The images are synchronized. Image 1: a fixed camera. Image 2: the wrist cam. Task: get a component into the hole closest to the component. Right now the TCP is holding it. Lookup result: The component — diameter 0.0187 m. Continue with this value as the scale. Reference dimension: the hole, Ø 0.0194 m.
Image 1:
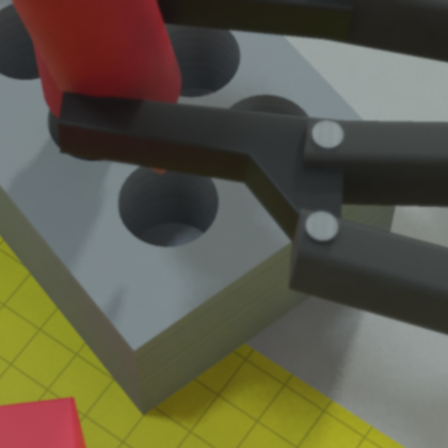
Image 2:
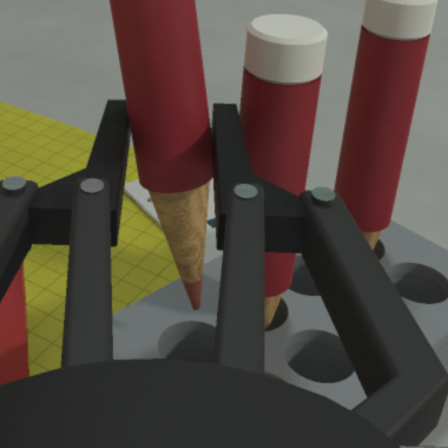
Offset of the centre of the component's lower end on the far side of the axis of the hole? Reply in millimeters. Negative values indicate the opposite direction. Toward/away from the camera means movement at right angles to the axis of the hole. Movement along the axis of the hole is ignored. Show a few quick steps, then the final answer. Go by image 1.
Image 1: bottom at [160, 169], hole at [168, 202]
Image 2: bottom at [196, 307], hole at [193, 346]
Let g be the gap along the axis, d the offset away from image 1's camera, and s the offset to the right in image 1
s ≈ -0.9 mm
In image 1 it looks 6.1 mm out along the axis: 0.48 g + 0.88 d = 6.1
In image 2 it looks 9.6 mm out along the axis: 0.72 g + 0.15 d - 0.68 s = 9.6
Solving: g = 12.5 mm, d = 0.1 mm
Answer: 0.1

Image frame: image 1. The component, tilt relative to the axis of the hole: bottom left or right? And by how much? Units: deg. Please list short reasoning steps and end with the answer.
Bottom at [160, 169]
50 mm back along its center line: [110, 56]
If it were straight, that would be at [148, 8]
The difference has a component of 40.8 px left
At about 6.47 px/mm, that's 40.8 / 6.47 = 6.3 mm
Its tail end leans asin(6.3 / 50) = 7° that way, so its bottom points right
Answer: 7 deg right

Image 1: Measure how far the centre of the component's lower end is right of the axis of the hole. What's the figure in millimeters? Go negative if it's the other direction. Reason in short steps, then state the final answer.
Bottom at [160, 169], hole at [168, 202]
Gap along the axis ≈ 12.4 mm
Pushed straight in, it lands at [163, 201]
Its miss has a component of 4.8 px left
Scale that way ≈ 5.22 px/mm
Offset = 4.8 / 5.22 = 0.9 mm
Answer: -0.9

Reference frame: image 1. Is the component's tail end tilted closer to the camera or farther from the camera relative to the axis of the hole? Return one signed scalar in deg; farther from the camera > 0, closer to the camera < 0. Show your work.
If it were straight, the component would be seen about 30° from end-on
It's seen about 22° from end-on
Its tail end leans 30 - 22 = 8° closer to the camera, so its bottom points farther from the camera
Answer: -8

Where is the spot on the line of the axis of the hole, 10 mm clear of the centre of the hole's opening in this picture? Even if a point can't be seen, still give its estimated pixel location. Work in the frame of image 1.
[166, 176]

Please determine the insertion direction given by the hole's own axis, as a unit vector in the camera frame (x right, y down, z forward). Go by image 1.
[0.04, 0.43, 0.90]

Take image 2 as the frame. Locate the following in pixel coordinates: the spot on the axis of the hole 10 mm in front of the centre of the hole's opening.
[195, 317]

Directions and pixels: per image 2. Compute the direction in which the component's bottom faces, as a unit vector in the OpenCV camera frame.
[0.13, 0.92, 0.37]

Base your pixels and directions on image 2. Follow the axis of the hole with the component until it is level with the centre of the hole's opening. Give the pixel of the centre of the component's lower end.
[193, 343]

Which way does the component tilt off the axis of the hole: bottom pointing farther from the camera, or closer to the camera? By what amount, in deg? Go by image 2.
5 deg closer

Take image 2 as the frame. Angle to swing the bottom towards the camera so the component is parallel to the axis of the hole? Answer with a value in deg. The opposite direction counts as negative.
-5
